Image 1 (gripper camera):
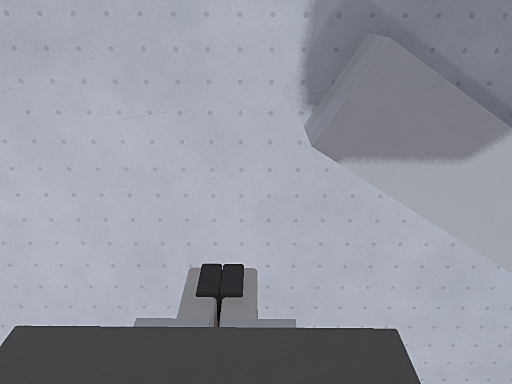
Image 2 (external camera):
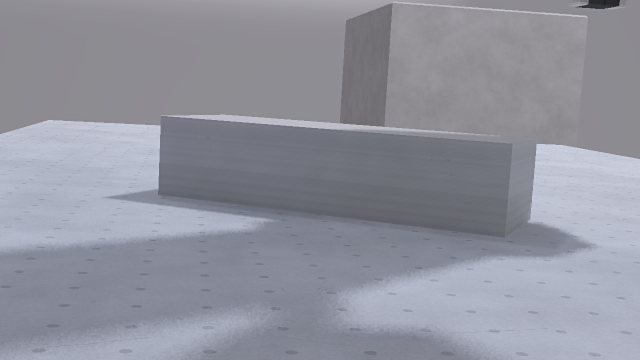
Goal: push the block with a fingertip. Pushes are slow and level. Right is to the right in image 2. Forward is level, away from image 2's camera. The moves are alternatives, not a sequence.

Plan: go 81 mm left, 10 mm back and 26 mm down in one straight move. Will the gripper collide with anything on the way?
No.

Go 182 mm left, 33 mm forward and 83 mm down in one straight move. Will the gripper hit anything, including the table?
Yes

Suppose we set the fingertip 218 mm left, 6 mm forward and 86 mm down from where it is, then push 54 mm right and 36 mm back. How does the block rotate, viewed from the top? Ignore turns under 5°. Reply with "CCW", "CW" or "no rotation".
CCW

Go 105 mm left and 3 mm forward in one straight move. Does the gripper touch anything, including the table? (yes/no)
no

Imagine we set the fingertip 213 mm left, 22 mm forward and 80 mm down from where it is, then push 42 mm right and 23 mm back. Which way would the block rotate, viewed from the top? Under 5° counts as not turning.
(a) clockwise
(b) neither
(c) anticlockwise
b
